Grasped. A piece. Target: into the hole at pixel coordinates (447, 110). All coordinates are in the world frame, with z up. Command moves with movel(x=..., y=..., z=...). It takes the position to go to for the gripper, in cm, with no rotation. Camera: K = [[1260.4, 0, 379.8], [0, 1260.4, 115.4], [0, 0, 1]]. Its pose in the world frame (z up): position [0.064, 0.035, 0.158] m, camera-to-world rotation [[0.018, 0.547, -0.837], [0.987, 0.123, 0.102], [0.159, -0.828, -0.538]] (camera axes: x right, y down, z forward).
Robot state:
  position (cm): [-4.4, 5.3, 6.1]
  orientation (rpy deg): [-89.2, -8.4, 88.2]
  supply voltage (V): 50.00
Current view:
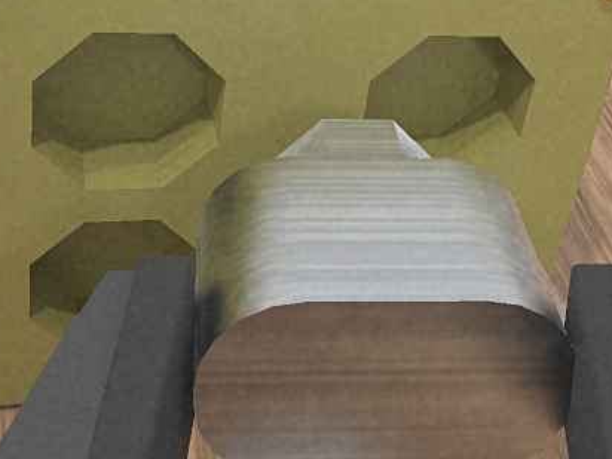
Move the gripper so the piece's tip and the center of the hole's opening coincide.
movel(x=-6.5, y=6.7, z=6.2)
